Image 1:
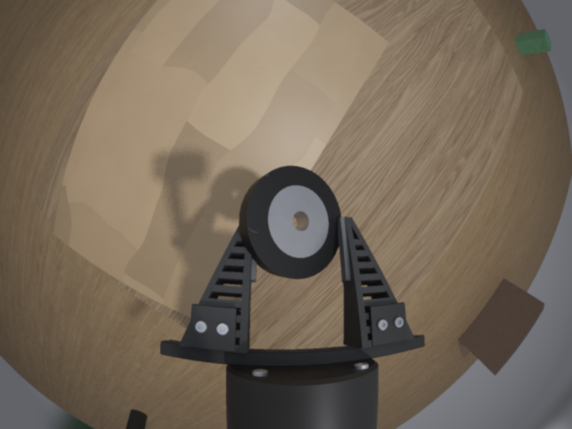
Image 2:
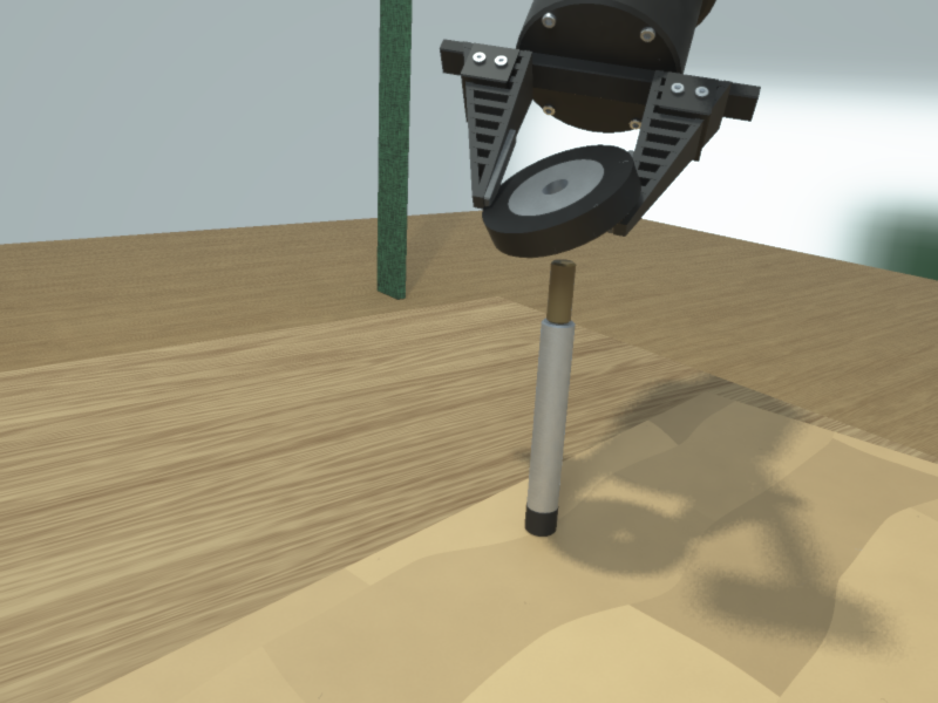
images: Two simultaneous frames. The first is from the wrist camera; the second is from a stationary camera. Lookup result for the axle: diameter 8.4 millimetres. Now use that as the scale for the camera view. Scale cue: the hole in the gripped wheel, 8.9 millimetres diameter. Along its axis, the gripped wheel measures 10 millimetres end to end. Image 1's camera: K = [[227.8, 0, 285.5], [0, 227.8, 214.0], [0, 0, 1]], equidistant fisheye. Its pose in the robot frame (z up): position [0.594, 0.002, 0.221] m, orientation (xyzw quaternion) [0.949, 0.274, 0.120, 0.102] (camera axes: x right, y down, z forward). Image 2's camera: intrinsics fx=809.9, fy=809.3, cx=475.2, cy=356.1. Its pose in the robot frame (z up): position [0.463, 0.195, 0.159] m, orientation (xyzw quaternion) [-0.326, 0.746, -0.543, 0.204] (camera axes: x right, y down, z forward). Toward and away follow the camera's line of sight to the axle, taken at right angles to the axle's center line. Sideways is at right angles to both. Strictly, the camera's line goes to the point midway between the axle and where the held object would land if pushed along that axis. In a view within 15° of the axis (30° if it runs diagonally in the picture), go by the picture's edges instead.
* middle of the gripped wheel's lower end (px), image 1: (289, 223)
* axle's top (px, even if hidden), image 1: (282, 216)
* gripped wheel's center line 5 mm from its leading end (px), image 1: (294, 222)
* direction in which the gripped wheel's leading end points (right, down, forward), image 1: [-0.51, 0.13, 0.85]
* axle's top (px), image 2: (563, 261)
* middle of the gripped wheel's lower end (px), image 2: (565, 212)
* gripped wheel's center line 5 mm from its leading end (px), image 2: (560, 199)
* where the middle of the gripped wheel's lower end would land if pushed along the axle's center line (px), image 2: (561, 262)
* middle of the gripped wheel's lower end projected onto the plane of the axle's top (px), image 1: (283, 214)
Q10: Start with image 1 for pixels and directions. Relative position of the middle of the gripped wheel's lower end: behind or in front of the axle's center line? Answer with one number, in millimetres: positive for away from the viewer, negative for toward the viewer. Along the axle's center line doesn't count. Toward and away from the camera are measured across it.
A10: -0.8
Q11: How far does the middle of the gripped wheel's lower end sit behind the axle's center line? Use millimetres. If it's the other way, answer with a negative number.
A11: -0.8
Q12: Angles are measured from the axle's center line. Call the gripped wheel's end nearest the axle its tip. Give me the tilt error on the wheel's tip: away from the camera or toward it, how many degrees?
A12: Away from the camera, 8°
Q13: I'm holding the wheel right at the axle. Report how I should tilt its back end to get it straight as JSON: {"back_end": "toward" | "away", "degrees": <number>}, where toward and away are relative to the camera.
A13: {"back_end": "away", "degrees": 8}
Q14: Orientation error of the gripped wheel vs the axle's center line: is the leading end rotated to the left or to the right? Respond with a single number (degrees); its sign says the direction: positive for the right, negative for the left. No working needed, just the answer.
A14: -30
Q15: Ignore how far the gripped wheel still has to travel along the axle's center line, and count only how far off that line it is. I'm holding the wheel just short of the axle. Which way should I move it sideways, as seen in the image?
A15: Left.
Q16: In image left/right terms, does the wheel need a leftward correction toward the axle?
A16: Yes
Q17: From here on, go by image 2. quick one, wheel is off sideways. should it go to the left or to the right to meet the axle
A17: to the right
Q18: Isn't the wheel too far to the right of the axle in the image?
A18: No
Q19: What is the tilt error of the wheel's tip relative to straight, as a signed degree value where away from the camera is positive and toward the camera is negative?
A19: +21°
